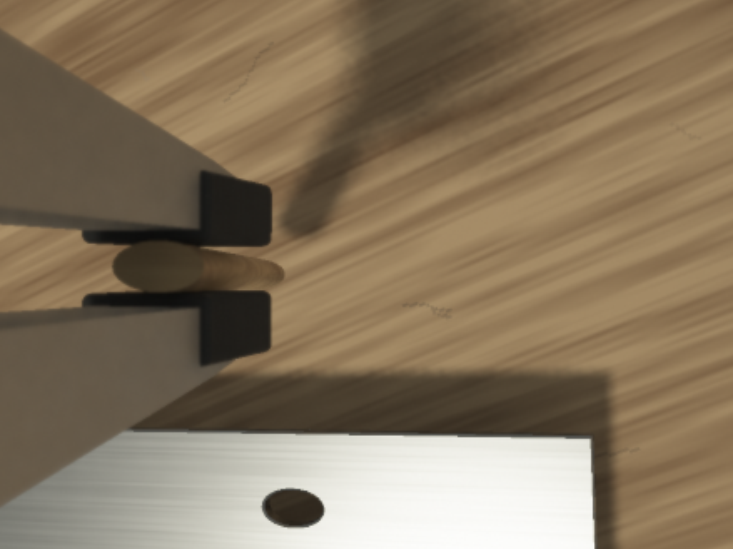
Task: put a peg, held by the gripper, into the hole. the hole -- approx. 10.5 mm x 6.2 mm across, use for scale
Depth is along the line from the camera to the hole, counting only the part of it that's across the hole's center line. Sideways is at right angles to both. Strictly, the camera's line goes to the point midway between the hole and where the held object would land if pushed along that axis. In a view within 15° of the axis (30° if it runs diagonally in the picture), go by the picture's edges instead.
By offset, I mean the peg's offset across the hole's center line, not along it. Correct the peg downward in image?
Yes

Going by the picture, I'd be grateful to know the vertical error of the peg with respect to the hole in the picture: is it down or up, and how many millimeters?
Up, 40.2 mm

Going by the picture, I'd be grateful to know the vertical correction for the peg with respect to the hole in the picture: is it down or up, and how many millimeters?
Down, 40.2 mm

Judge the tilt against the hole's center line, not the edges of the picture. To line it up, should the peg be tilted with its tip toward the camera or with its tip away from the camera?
Tilt it 10° with its tip toward the camera.
